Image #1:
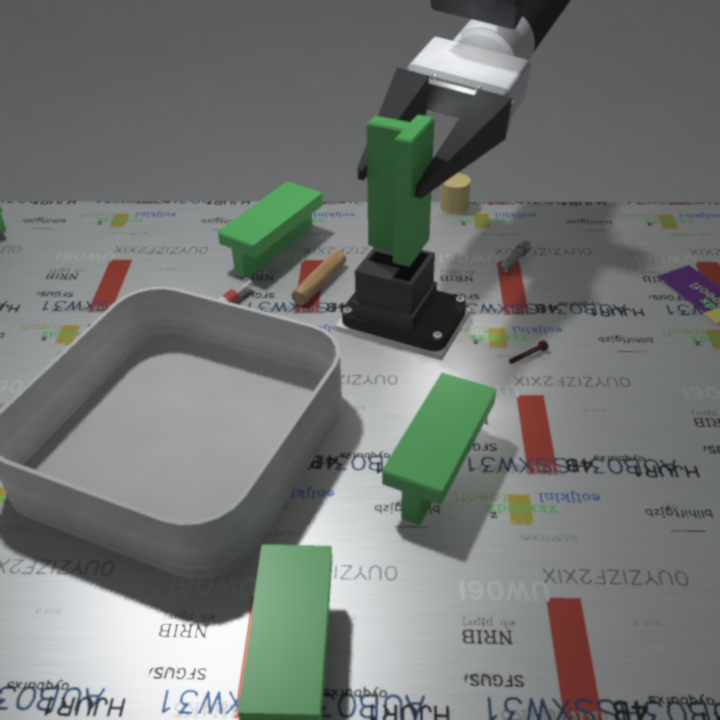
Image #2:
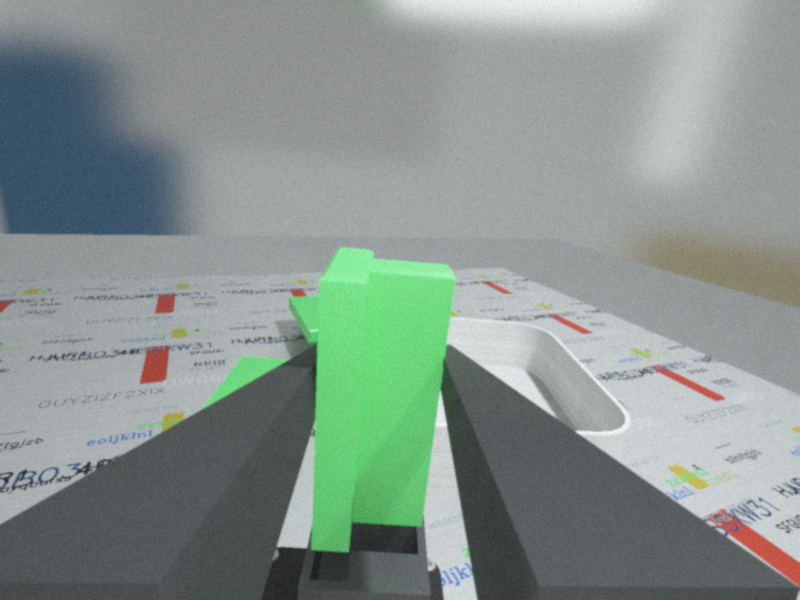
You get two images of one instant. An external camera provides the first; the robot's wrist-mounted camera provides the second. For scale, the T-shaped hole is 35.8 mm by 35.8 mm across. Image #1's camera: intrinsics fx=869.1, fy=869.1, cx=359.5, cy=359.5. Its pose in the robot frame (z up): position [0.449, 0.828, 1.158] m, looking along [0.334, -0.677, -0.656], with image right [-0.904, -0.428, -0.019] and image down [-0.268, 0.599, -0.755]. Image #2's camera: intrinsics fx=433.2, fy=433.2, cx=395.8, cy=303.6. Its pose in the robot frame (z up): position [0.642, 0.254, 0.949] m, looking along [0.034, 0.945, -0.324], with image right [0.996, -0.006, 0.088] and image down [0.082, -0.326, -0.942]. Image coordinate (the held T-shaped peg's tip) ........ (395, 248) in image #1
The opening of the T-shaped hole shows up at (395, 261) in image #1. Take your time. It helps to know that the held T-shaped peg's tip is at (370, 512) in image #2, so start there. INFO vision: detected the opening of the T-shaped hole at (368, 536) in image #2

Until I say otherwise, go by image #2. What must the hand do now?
It's lined up and straight, so guide it straight in.
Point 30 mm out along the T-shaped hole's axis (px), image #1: (395, 224)
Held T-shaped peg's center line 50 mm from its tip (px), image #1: (396, 182)
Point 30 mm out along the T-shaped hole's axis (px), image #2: (374, 468)
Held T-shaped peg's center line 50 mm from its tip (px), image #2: (381, 387)
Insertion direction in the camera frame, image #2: [-0.09, 0.94, 0.32]
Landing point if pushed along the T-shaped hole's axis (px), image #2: (368, 536)
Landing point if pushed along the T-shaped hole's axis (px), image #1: (395, 261)
